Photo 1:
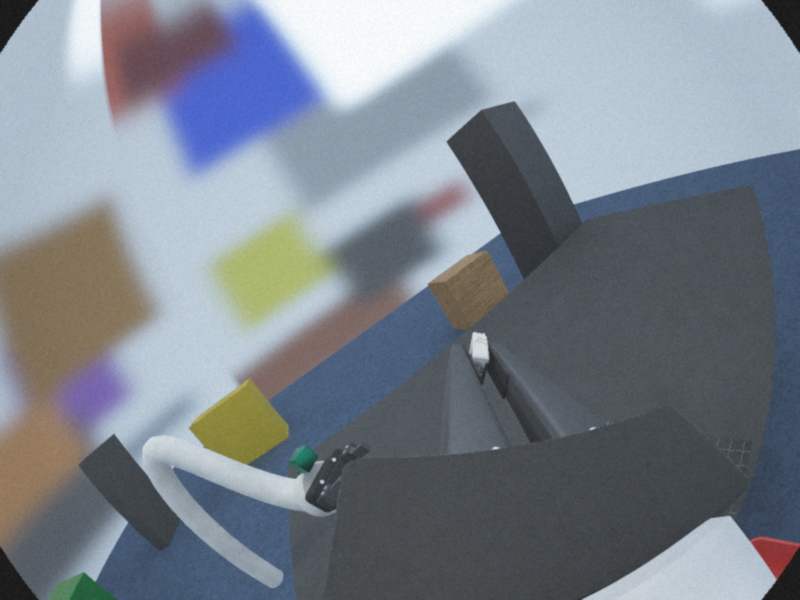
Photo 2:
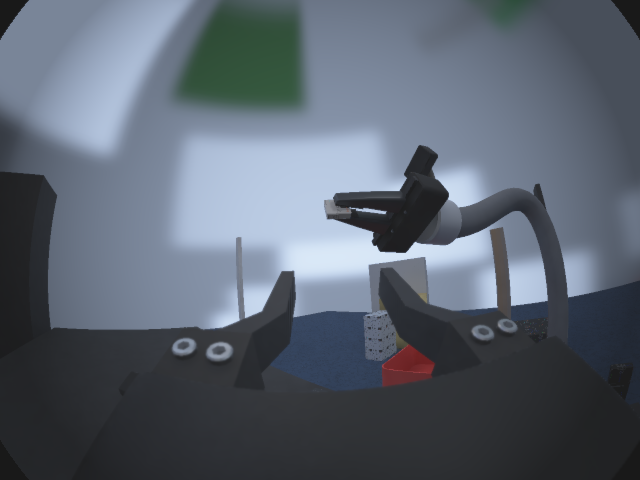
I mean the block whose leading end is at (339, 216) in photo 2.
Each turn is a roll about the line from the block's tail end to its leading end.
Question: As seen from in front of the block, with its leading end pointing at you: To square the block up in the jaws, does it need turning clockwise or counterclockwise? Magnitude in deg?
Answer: clockwise, 14°
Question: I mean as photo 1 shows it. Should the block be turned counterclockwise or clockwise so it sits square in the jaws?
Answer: counterclockwise
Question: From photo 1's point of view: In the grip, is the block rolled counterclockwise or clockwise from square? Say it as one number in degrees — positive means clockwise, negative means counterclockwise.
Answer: 14
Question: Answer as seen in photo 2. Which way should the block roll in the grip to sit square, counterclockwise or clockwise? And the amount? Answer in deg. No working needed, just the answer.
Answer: clockwise, 14°
